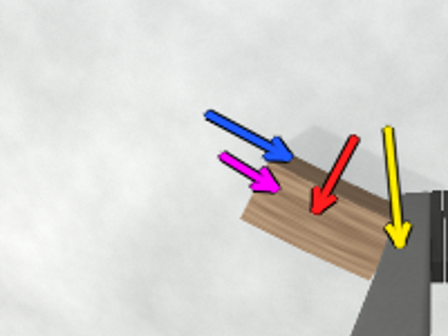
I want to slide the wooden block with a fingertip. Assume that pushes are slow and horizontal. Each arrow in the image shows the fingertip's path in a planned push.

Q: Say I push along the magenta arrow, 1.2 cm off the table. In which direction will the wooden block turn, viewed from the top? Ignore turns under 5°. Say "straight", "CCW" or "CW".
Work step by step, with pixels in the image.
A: The push goes from (223, 156) to (274, 187).
In the image, it goes mostly right.
The center of mass is at (322, 214).
The push's line passes through the center of mass.
Pushing right, through the center of mass, slides it with almost no turn.
Answer: straight
